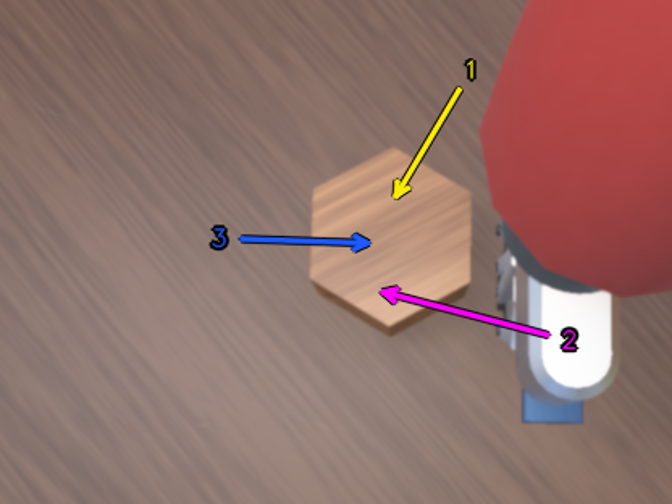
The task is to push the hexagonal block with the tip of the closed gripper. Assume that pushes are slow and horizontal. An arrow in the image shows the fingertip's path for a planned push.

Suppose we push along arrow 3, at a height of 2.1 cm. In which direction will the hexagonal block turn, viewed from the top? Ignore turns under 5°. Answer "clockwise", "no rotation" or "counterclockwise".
no rotation

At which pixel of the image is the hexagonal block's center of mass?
[391, 245]

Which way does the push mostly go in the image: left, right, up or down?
right

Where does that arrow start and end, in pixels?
From [242, 238] to [367, 243]
